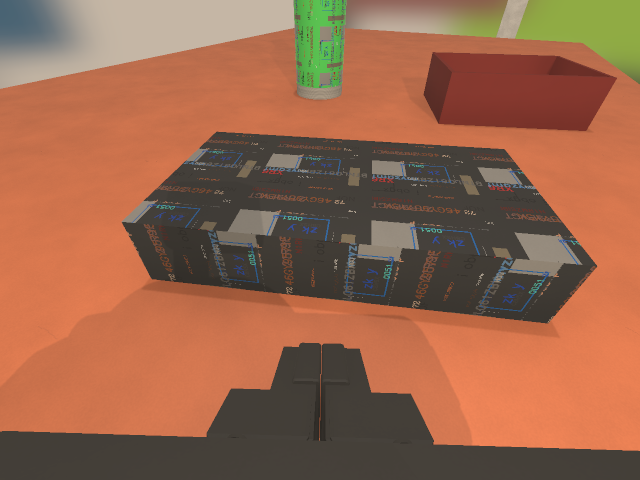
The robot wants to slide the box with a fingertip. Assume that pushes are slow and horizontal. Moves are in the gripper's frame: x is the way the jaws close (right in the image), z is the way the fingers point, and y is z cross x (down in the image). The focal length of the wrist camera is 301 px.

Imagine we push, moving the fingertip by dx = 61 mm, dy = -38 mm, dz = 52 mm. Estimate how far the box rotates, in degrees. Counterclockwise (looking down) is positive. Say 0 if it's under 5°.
18
